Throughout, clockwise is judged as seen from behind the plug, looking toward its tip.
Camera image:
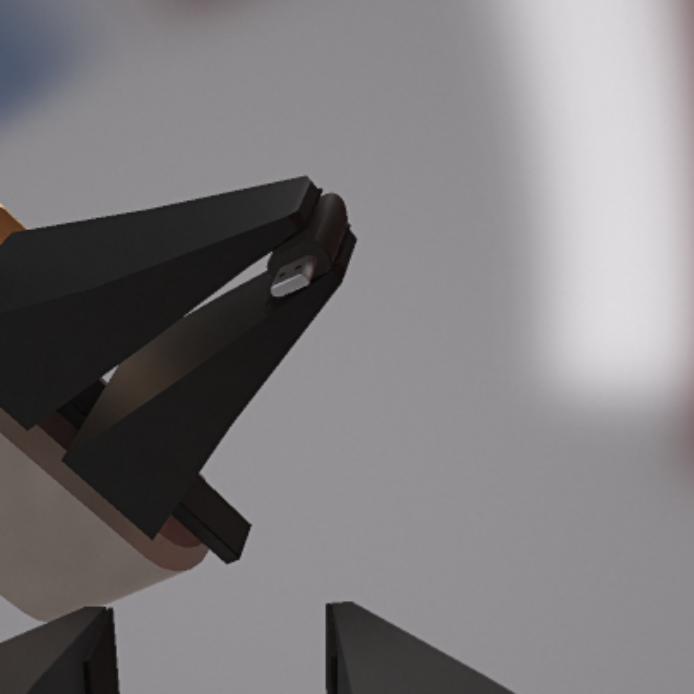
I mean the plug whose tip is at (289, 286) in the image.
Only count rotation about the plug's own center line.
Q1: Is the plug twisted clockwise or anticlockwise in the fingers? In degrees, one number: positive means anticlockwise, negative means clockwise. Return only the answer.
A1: +7
